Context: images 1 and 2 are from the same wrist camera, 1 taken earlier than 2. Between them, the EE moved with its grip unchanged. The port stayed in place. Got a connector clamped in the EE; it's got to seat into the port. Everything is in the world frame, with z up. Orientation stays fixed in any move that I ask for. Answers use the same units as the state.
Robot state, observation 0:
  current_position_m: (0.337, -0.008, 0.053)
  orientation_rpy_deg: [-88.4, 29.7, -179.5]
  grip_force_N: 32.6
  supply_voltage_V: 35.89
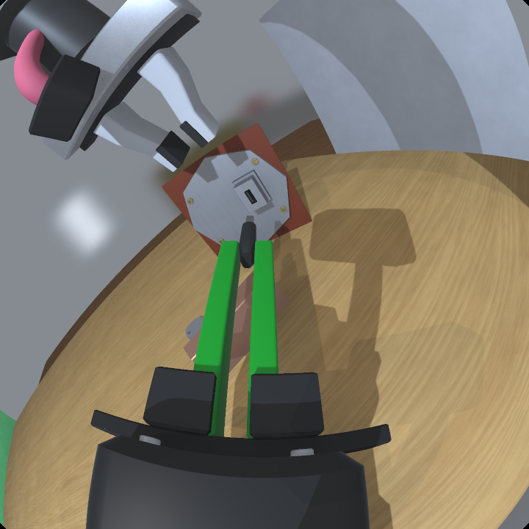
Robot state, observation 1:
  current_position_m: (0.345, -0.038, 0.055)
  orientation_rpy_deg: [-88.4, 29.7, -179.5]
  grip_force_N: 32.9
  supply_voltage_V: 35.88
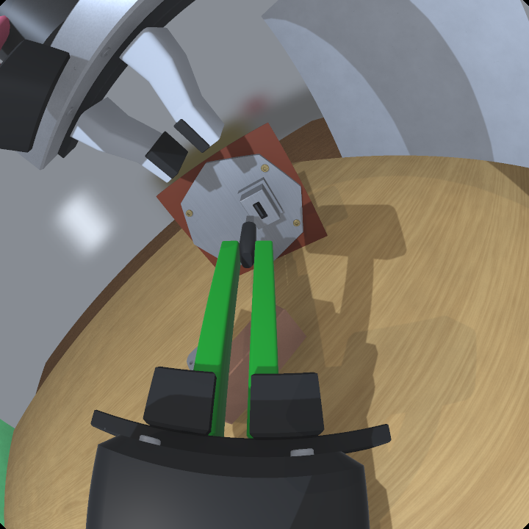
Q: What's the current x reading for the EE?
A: 0.345 m
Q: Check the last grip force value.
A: 32.9 N
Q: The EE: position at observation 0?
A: (0.337, -0.008, 0.053)
